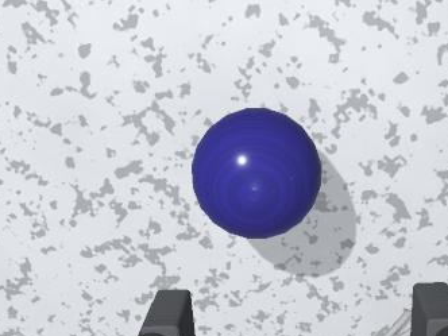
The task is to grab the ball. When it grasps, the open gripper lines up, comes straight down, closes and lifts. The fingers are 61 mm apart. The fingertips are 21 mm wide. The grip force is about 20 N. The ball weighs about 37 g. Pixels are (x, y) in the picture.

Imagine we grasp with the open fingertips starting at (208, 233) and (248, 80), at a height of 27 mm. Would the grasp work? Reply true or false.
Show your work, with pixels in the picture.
Way in: clear.
The fingers overlap it by 22 mm from their tips.
Width at the pads: 47 mm
Once gripped, the pads press on it about 10° from head-on.
Weight: about 37 g
Center of mass: (256, 174), 12 mm horizontally from the middle of where it's gripped
The pads can hold that.
Answer: true
